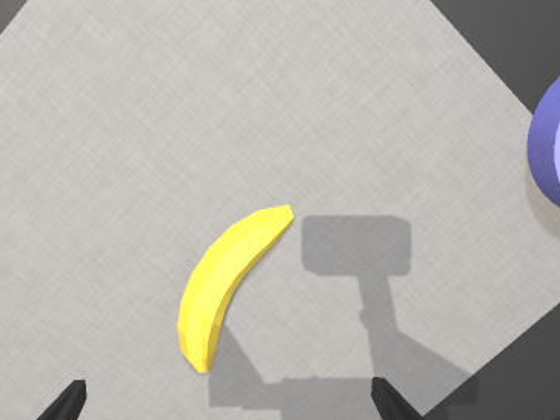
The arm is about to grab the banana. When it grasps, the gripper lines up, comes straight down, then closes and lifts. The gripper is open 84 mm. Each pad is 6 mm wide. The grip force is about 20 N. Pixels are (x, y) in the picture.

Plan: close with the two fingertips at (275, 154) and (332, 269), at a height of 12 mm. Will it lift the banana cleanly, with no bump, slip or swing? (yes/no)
no
